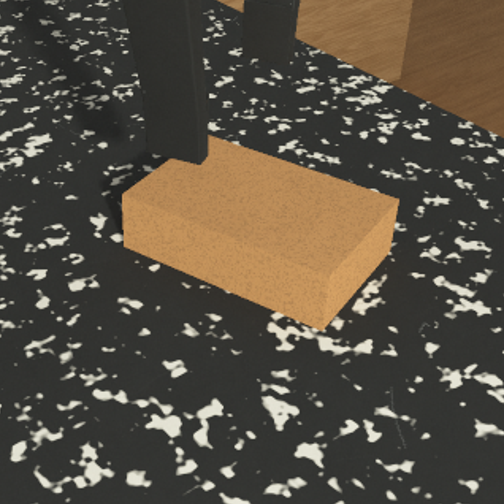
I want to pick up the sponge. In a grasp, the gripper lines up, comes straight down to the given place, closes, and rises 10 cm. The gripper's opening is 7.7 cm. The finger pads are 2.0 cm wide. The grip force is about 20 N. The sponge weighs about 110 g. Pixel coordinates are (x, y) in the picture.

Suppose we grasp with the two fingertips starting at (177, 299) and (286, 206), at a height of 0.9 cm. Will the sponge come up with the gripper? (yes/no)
no
